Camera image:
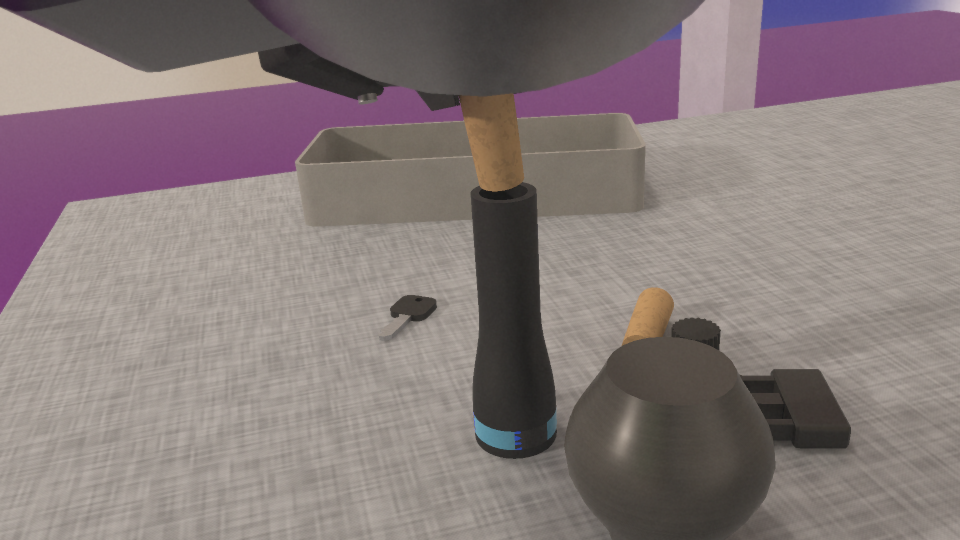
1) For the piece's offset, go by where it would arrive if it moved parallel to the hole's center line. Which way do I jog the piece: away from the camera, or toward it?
away
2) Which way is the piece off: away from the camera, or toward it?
toward
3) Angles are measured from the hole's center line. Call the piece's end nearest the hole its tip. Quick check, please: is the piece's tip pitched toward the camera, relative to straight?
No
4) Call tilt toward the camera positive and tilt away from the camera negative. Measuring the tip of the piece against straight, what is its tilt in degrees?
-7.0°
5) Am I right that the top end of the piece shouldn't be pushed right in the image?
No
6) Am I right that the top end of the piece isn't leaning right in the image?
Yes
